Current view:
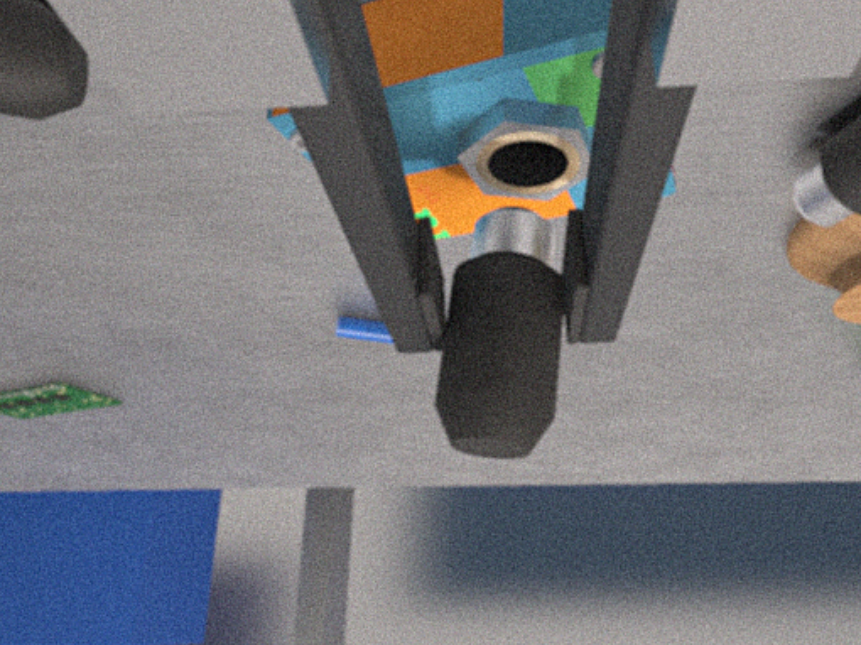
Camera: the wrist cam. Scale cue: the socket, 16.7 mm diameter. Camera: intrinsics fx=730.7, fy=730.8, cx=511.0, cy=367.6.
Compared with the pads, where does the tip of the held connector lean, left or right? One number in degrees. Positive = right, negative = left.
9
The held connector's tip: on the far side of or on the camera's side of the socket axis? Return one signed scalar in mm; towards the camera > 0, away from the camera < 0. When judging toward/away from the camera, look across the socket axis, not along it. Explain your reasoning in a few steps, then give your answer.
Tip at (515, 221), socket at (527, 164)
Gap along the axis ≈ 11.0 mm
Pushed straight in, it lands at (515, 175)
Its miss has a component of 10.7 px away from the camera
Scale that way ≈ 2.82 px/mm
Offset = 10.7 / 2.82 = 3.8 mm
Answer: -3.8
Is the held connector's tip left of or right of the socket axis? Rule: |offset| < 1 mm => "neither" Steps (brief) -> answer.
Tip at (515, 221), socket at (527, 164)
Gap along the axis ≈ 11.0 mm
Pushed straight in, it lands at (515, 175)
Its miss has a component of 12.4 px left
Scale that way ≈ 4.83 px/mm
Offset = 12.4 / 4.83 = 2.6 mm
Answer: left
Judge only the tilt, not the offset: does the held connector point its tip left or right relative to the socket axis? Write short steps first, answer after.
Tip at (515, 221)
30 mm back along its center line: (500, 357)
If it were straight, that would be at (517, 359)
The difference has a component of 16.4 px left
At about 5.25 px/mm, that's 16.4 / 5.25 = 3.1 mm
Its back end leans asin(3.1 / 30) = 6° that way, so its tip points right
Answer: right
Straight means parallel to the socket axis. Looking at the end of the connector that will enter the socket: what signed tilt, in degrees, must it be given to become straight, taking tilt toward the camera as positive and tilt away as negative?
2°
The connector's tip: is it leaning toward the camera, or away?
away
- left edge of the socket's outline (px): (487, 165)
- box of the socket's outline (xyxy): [487, 139, 568, 187]
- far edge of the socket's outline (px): (527, 187)
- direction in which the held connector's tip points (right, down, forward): [0.10, -0.93, 0.35]
